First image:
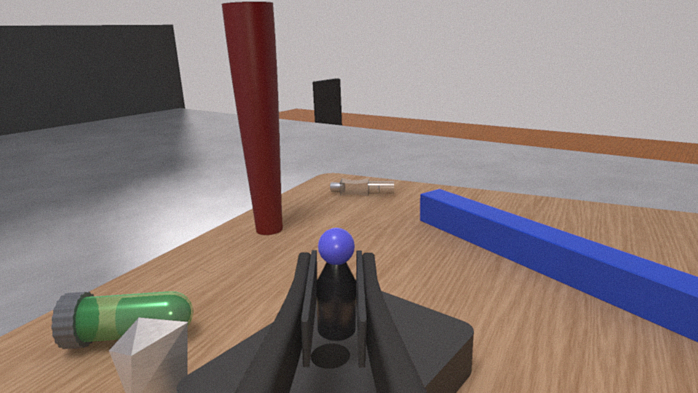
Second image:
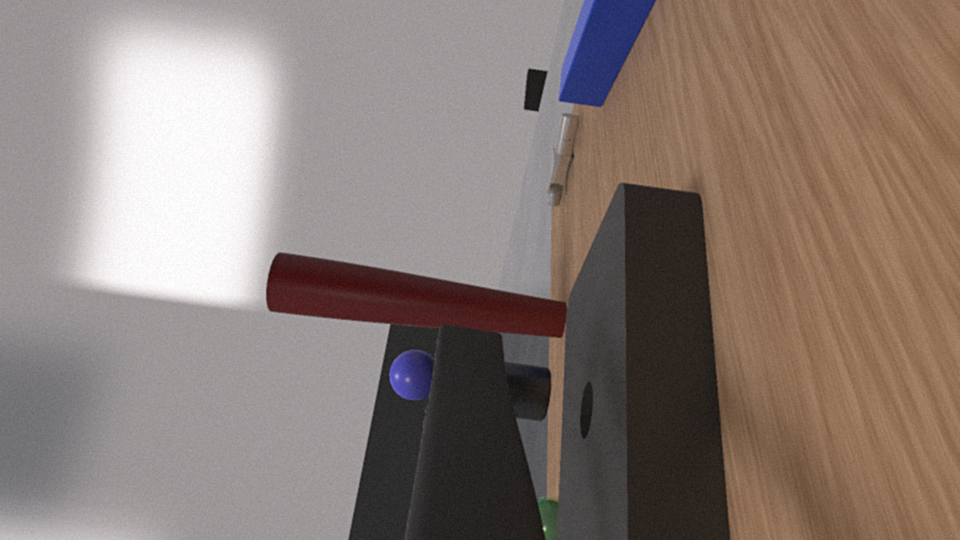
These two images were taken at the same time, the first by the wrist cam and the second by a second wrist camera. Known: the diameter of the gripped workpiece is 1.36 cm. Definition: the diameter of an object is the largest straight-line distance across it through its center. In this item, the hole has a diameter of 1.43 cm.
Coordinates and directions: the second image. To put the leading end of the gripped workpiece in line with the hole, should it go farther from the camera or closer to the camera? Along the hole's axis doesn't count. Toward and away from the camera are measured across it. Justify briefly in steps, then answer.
The second image: leading end at (545, 394), hole at (586, 409)
The first image: leading end at (336, 329), hole at (330, 355)
Let g be the gap along the axis, d the offset away from the second image's camera, and s the offset downward in the second image
s ≈ -2.4 mm
In the second image it looks 10.3 mm out along the axis: 0.98 g + 0.21 d = 10.3
In the first image it looks 2.7 mm across the axis (right is positive): -0.45 d - 0.89 s = 2.7
Solving: g = 10.8 mm, d = -1.3 mm
Answer: farther
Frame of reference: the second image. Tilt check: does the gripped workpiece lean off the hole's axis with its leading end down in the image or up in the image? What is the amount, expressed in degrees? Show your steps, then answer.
Leading end at (545, 394)
30 mm back along its center line: (426, 376)
If it were straight, that would be at (425, 379)
The difference has a component of 2.5 px up in the image
At about 4.12 px/mm, that's 2.5 / 4.12 = 0.6 mm
Its back end leans asin(0.6 / 30) = 1° that way, so its leading end points down in the image
Answer: down, 1°
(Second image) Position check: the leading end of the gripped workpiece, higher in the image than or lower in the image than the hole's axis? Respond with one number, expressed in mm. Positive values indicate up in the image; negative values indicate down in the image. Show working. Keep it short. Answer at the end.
Leading end at (545, 394), hole at (586, 409)
Gap along the axis ≈ 10.7 mm
Pushed straight in, it lands at (588, 400)
Its miss has a component of 9.8 px up in the image
Scale that way ≈ 4.08 px/mm
Offset = 9.8 / 4.08 = 2.4 mm
Answer: 2.4
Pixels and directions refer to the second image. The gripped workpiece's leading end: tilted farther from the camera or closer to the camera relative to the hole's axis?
farther
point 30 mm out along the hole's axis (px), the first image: (326, 281)
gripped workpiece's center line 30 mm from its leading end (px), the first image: (336, 254)
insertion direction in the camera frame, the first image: [0.04, 0.95, 0.32]
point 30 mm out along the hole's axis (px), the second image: (467, 394)
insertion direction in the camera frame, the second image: [0.99, 0.13, 0.02]
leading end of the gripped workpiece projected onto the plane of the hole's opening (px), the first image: (337, 355)
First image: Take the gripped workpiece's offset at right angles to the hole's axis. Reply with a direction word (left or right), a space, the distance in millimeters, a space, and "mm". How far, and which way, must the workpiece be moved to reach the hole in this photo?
left 2.7 mm
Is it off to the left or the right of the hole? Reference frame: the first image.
right
